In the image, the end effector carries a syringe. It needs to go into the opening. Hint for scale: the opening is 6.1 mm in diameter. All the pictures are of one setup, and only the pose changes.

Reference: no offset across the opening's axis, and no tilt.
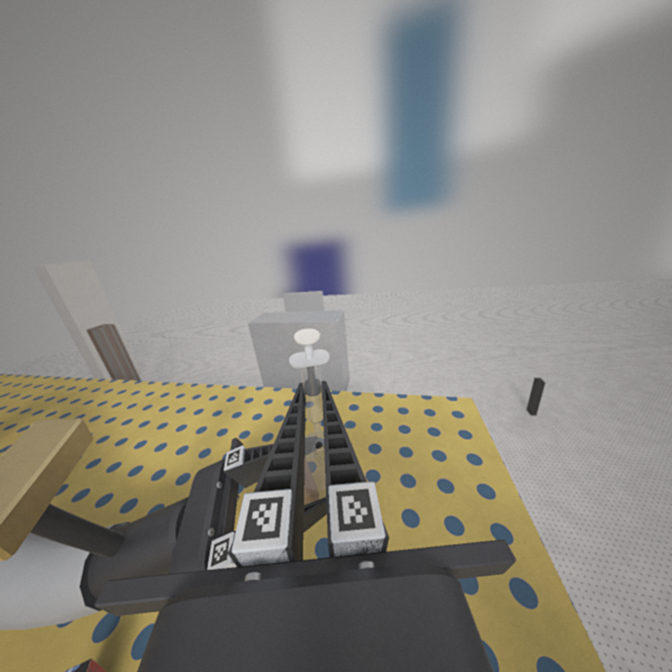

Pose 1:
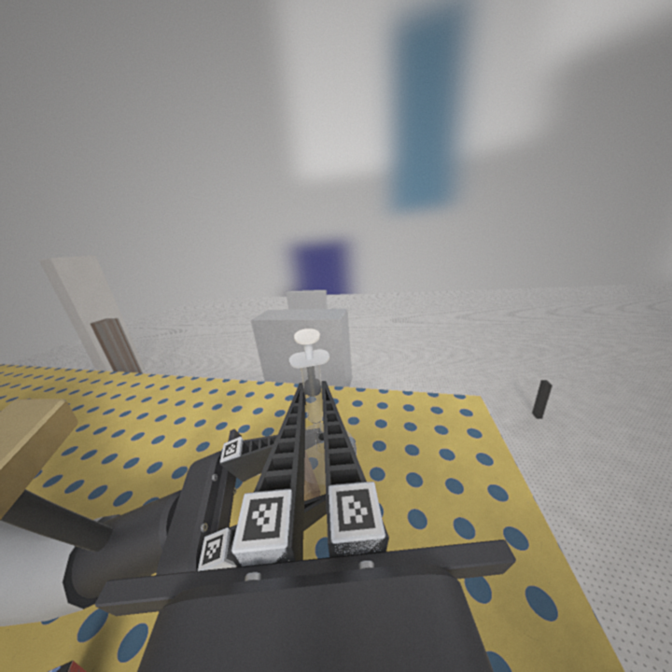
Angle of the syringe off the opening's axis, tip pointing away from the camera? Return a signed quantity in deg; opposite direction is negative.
0
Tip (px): (317, 429)
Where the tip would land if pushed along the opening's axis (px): (317, 429)

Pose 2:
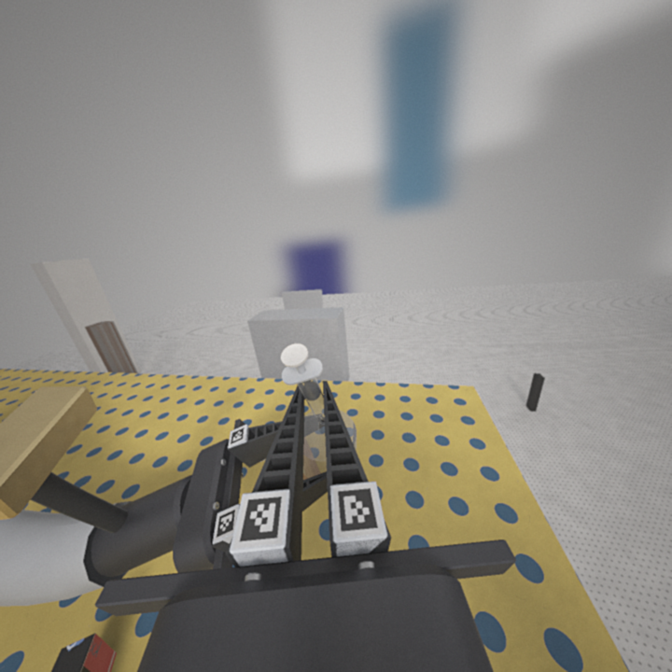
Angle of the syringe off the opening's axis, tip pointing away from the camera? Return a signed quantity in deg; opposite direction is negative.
16
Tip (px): (324, 417)
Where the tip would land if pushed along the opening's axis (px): (324, 418)

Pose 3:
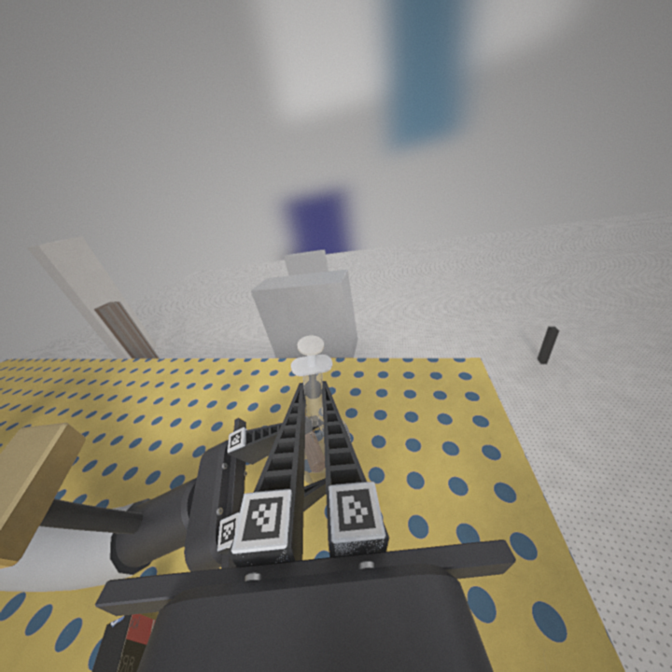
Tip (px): (315, 423)
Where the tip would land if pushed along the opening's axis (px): (315, 425)

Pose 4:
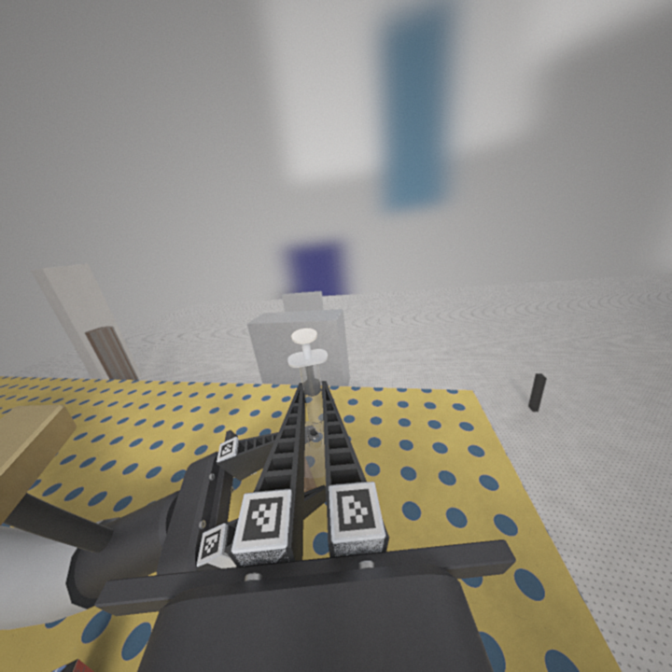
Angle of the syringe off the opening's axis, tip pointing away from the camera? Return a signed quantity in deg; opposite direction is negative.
-1
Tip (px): (318, 429)
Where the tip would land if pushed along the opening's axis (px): (319, 433)

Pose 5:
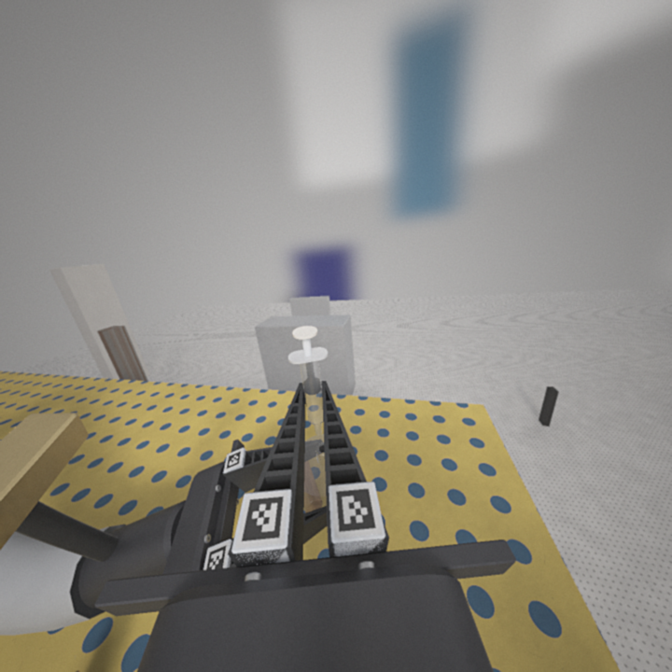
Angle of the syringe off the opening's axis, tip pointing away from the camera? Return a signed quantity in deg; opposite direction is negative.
-4
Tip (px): (318, 432)
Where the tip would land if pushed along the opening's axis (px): (319, 443)
